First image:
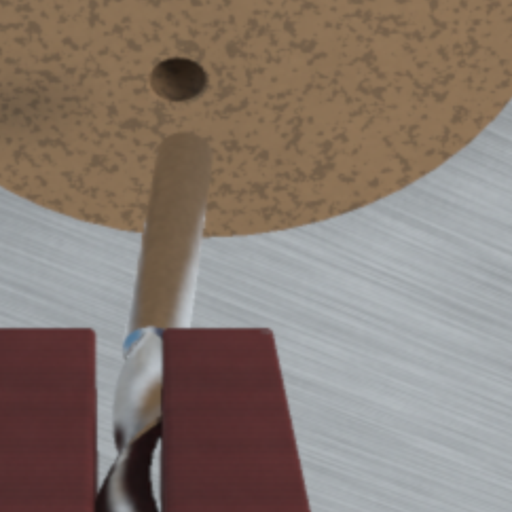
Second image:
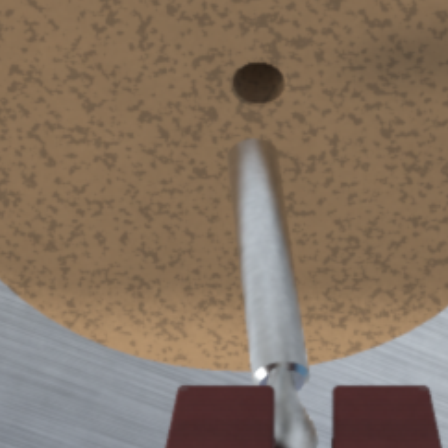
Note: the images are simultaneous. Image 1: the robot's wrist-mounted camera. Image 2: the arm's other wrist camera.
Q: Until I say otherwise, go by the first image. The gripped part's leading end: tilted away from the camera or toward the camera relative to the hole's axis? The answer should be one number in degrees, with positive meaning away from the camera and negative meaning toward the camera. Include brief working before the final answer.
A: Leading end at (185, 152)
30 mm back along its center line: (148, 390)
If it were straight, that would be at (194, 428)
The difference has a component of 35.0 px toward the camera
At about 9.11 px/mm, that's 35.0 / 9.11 = 3.8 mm
Its back end leans asin(3.8 / 30) = 7° that way, so its leading end points away from the camera
Final answer: 7
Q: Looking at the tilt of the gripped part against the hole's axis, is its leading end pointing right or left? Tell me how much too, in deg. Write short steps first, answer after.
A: Leading end at (185, 152)
30 mm back along its center line: (148, 390)
If it were straight, that would be at (194, 428)
The difference has a component of 45.2 px left
At about 13.9 px/mm, that's 45.2 / 13.9 = 3.3 mm
Its back end leans asin(3.3 / 30) = 6° that way, so its leading end points right
Final answer: Right, 6°
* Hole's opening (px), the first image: (177, 81)
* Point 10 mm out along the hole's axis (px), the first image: (179, 157)
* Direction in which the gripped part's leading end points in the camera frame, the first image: [0.11, -0.56, 0.82]
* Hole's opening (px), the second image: (259, 84)
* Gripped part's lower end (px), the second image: (251, 152)
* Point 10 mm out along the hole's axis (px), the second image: (257, 150)
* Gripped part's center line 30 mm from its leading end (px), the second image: (286, 420)
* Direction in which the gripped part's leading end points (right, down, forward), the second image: [-0.11, -0.75, 0.65]
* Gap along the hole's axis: 9.8 mm
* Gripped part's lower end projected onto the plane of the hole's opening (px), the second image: (254, 88)
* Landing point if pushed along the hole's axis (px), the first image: (183, 77)
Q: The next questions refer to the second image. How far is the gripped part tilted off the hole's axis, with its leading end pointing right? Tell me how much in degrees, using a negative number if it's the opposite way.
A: -7
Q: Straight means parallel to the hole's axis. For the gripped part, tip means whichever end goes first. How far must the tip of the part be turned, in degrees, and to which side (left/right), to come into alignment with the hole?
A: 7 degrees, right
